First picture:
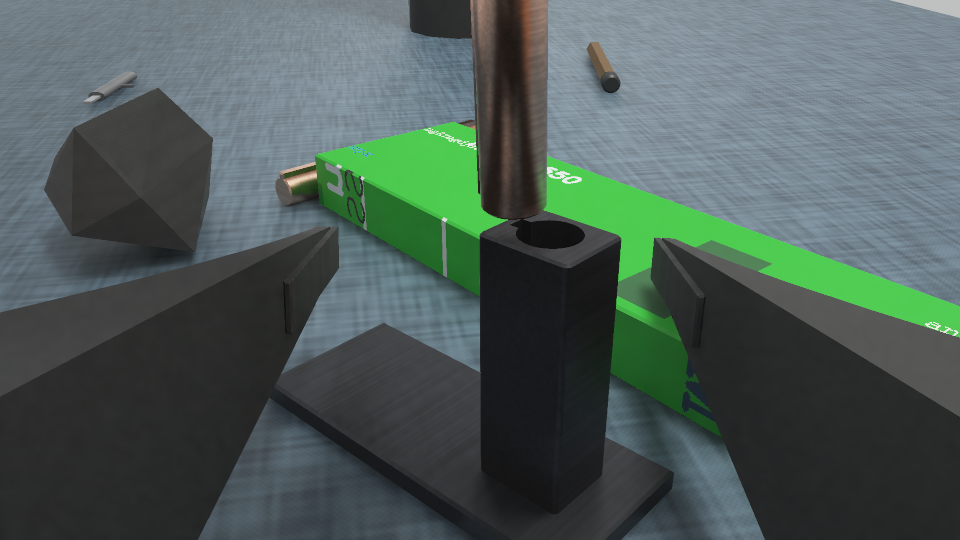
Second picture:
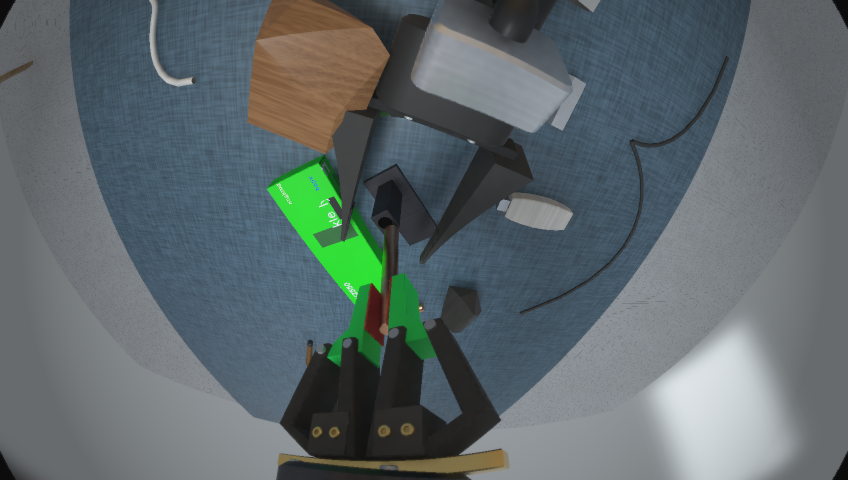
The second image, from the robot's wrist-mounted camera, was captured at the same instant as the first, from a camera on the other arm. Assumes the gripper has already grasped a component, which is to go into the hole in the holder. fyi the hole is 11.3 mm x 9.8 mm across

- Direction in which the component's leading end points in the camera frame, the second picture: [-0.07, -0.59, 0.80]
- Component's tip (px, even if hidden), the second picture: (391, 230)
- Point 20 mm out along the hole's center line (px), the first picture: (555, 94)
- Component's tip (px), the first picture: (513, 206)
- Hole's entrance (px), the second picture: (385, 223)

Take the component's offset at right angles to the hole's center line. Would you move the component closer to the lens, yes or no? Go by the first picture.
Yes

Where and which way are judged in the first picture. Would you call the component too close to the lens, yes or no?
No

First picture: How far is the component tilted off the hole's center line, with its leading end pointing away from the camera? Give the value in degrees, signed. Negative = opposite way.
+3

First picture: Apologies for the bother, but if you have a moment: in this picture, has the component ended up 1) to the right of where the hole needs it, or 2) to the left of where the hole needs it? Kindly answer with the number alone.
2
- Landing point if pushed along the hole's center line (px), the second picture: (392, 227)

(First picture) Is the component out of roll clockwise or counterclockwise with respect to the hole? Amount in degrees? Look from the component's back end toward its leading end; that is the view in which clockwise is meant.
Clockwise, 5 degrees

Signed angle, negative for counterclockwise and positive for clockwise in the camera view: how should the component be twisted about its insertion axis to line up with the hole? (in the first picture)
-5°
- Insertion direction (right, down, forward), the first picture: [0.00, 0.89, 0.46]
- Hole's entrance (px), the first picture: (550, 234)

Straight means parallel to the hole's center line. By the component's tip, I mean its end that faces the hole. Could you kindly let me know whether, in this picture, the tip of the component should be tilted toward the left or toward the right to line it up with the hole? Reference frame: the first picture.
The tip should be tilted toward the left.

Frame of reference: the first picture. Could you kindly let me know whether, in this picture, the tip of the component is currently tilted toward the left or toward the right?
The tip is tilted toward the right.
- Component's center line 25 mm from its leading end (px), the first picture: (510, 27)
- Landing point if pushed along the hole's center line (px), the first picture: (513, 228)
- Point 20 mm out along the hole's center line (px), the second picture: (382, 242)
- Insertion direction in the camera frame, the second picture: [-0.02, -0.63, 0.78]
